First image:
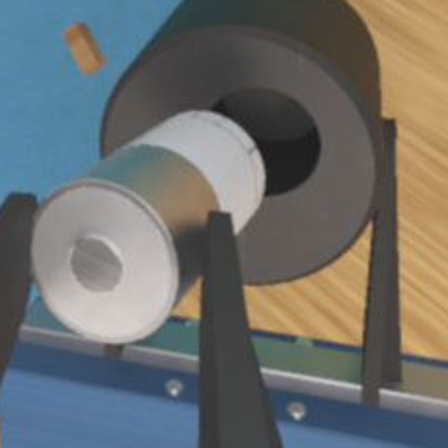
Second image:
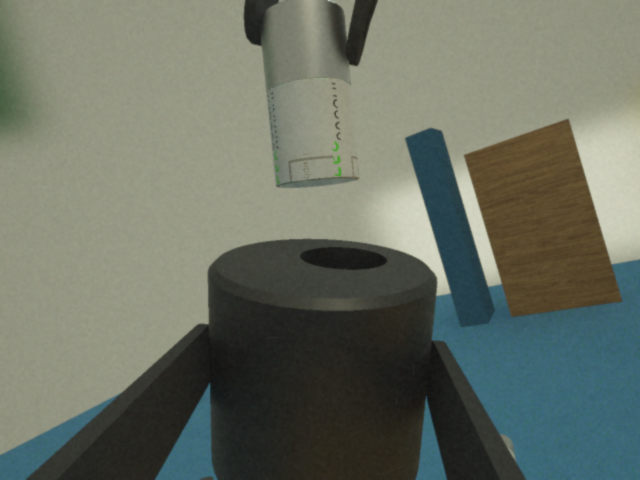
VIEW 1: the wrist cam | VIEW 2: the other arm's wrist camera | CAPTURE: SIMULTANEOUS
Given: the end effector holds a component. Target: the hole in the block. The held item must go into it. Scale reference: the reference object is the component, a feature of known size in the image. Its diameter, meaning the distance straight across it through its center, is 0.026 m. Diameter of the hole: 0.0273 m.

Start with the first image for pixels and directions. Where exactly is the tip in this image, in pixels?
(203,172)
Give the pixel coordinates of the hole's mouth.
(260,142)
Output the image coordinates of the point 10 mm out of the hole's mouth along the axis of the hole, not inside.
(254,161)
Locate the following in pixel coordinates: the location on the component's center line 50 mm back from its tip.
(98,262)
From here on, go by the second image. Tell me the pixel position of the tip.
(317,183)
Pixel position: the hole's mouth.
(343,257)
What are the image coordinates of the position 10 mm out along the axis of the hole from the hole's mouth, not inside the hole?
(344,226)
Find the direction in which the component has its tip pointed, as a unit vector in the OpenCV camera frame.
[0.10, 0.99, 0.05]
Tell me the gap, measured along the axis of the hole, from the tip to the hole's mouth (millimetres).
22.5 mm
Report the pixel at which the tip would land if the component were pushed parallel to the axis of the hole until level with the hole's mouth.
(315,253)
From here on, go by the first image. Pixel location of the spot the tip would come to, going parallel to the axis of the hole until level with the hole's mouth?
(221,129)
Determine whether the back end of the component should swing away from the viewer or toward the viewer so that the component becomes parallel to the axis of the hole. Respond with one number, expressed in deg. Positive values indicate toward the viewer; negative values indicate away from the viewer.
-6.4
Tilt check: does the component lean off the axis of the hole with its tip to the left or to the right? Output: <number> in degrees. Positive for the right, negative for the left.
10.6
